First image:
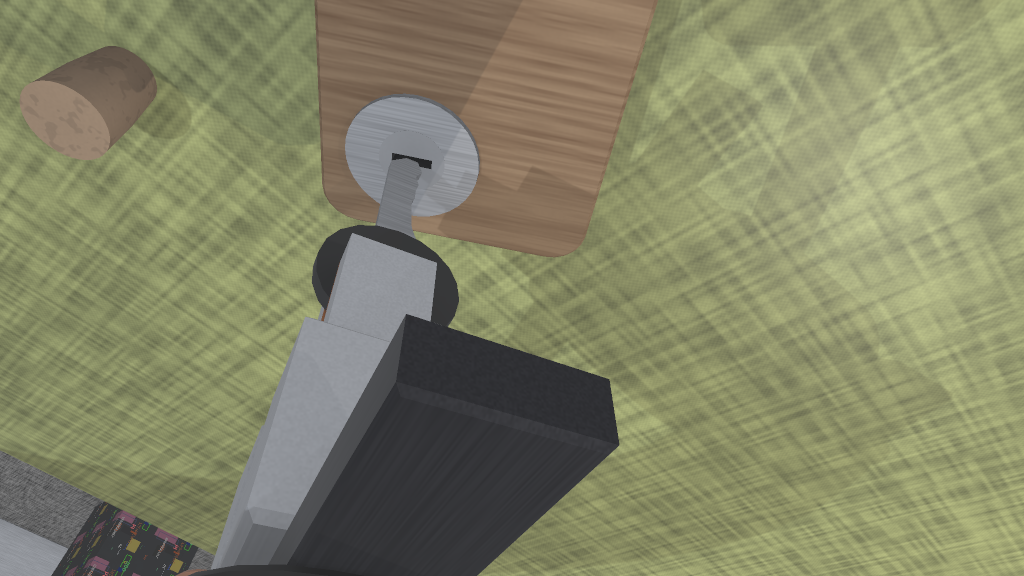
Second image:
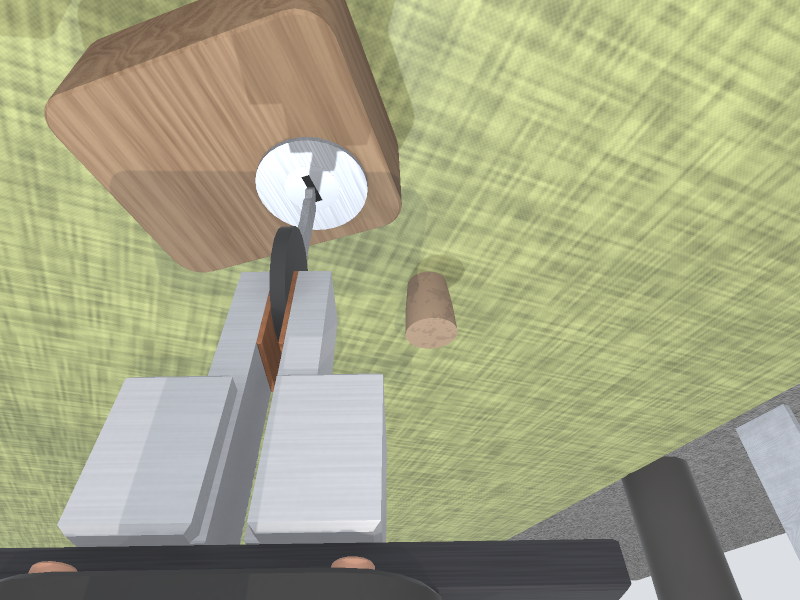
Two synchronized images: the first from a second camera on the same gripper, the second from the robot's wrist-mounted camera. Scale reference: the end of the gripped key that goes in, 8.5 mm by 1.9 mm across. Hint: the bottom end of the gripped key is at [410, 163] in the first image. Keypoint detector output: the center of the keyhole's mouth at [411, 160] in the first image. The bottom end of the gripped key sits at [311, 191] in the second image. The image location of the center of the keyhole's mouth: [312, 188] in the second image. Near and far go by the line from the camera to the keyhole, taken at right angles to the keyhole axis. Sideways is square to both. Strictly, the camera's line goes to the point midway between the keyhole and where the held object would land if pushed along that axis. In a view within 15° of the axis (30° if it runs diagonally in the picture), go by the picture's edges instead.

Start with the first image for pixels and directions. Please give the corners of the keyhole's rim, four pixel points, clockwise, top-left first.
[392, 152], [432, 160], [431, 169], [391, 161]
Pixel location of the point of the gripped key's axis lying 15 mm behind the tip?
[402, 205]
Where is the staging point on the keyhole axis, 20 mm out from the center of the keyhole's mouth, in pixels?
[388, 214]
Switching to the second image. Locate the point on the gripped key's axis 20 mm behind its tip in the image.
[301, 237]
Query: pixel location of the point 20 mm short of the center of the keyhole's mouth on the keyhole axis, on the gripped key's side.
[306, 241]
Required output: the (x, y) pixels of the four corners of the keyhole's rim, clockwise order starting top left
[301, 177], [308, 174], [322, 200], [315, 202]
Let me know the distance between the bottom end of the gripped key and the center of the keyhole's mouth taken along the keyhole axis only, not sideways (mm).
1.3
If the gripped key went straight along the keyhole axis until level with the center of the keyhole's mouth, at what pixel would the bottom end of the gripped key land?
[311, 188]
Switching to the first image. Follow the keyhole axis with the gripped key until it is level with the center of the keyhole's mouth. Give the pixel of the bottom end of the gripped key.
[412, 160]
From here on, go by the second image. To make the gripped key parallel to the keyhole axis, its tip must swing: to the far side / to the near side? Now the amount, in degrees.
6.3° to the near side
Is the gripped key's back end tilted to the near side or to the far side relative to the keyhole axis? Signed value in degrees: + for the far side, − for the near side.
-6.3
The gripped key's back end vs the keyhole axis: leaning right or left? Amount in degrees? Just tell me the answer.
2.9° left
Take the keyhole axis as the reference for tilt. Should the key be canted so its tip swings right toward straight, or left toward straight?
Left
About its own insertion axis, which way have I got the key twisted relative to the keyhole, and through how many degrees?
Clockwise, through 17.2 degrees.
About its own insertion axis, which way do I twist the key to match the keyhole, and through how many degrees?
Counterclockwise, through 17.2 degrees.
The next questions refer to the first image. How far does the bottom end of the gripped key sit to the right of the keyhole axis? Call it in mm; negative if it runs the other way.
0.0
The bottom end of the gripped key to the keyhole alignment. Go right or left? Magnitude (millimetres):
0.0 mm
